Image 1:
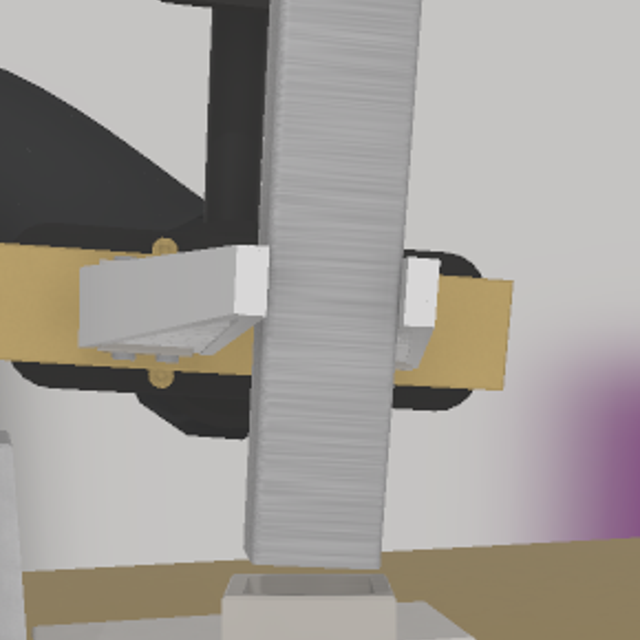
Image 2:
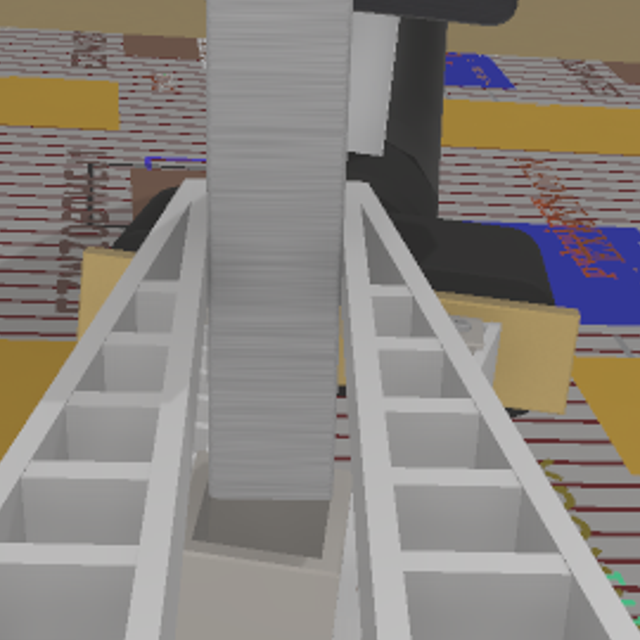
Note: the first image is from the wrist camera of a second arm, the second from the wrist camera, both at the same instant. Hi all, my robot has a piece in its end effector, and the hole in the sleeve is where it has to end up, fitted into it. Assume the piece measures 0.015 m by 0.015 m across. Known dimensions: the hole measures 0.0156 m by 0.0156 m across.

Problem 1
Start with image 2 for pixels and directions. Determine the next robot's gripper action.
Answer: Tilt the piece's tail end 3° right, pivoting on its tip. Twist it 7° clockwise, as seen from its tail end. Move the piece 4.3 mm toward the camera. Then guide it straight in.
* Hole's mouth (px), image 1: [308, 584]
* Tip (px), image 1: [309, 558]
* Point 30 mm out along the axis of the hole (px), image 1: [308, 332]
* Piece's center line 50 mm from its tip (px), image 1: [336, 109]
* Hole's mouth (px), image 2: [265, 508]
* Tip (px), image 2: [271, 462]
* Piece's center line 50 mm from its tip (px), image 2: [277, 86]
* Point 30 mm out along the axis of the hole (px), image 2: [283, 298]
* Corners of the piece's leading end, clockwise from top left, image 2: [213, 426], [330, 428], [333, 500], [208, 498]
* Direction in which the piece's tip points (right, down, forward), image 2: [-0.01, 0.90, 0.44]
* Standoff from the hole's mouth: 3.8 mm
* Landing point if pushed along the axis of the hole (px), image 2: [269, 486]
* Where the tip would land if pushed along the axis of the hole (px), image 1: [309, 589]
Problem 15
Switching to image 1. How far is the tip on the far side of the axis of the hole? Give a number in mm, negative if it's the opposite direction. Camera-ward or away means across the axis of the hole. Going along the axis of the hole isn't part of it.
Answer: -4.3
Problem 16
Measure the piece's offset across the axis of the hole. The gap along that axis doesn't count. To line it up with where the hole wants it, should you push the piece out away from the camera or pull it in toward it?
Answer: Push out
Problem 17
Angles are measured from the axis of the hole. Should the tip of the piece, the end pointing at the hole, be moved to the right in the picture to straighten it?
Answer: Yes
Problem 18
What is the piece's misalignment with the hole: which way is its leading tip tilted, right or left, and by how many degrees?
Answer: Left, 3 degrees
